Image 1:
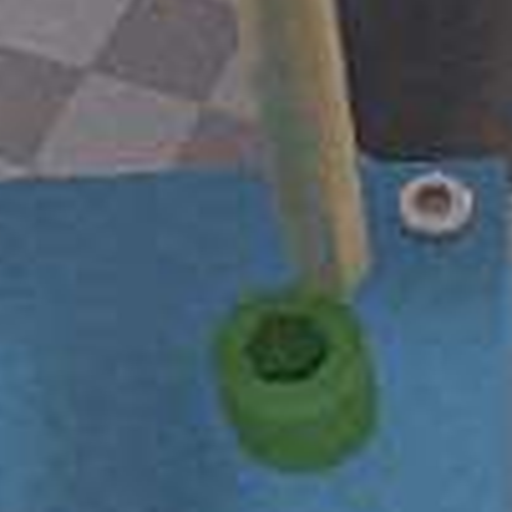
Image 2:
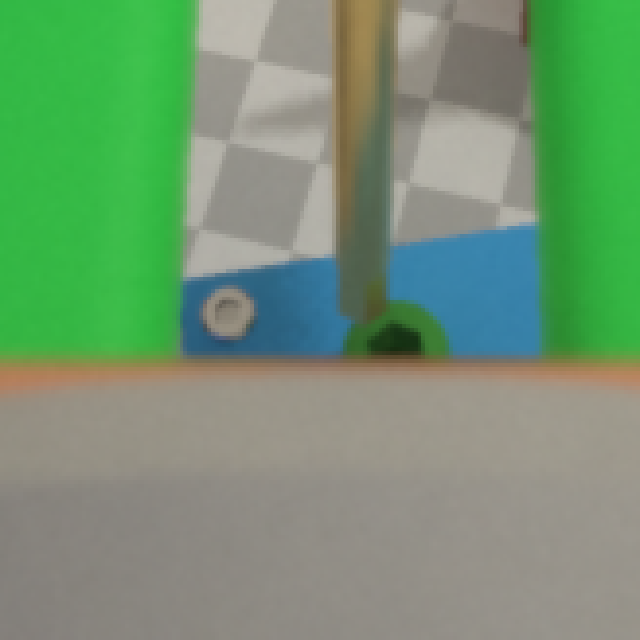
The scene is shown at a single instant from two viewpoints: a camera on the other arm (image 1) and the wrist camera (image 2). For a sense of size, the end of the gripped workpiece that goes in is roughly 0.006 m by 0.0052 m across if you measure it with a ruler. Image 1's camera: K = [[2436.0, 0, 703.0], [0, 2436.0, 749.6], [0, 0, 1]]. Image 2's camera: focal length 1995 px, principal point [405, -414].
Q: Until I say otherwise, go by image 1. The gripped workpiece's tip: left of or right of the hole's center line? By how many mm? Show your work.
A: Tip at [328, 267], hole at [287, 348]
Gap along the axis ≈ 5.6 mm
Pushed straight in, it lands at [340, 312]
Its miss has a component of 60.4 px right
Scale that way ≈ 13.72 px/mm
Offset = 60.4 / 13.72 = 4.4 mm
=> Right, 4.4 mm
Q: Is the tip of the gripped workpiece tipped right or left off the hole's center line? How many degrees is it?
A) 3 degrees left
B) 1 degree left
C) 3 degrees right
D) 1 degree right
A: A
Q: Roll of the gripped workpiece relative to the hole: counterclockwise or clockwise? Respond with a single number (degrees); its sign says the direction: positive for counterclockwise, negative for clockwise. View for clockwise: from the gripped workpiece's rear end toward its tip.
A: -5
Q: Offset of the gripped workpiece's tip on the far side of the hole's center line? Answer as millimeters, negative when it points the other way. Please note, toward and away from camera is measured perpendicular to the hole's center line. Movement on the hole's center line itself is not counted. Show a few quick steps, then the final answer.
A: Image 1: tip at [328, 267], hole at [287, 348]
Image 2: tip at [362, 300], hole at [396, 351]
Let g be the gap along the axis, d the offset away from image 1's camera, and s the offset to the right in image 1
s ≈ 4.4 mm
In image 1 it looks 4.7 mm out along the axis: 0.58 g + 0.81 d - 0.02 s = 4.7
In image 2 it looks -3.3 mm across the axis (right is positive): -0.94 d - 0.33 s = -3.3
Solving: g = 5.5 mm, d = 2.0 mm
=> 2.0
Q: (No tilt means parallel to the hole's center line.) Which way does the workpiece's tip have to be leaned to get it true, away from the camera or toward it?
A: Toward
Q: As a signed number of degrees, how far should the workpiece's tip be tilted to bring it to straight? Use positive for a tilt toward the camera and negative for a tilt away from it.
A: +3°
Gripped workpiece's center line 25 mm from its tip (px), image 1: [291, 41]
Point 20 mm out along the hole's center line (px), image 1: [236, 175]
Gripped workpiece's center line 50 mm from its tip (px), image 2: [364, 38]
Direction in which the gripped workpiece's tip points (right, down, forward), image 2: [-0.02, 0.71, 0.70]
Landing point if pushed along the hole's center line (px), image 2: [364, 321]
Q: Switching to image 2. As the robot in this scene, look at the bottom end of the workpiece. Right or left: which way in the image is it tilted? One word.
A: left
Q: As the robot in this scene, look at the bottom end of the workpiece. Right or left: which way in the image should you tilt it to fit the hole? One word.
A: right
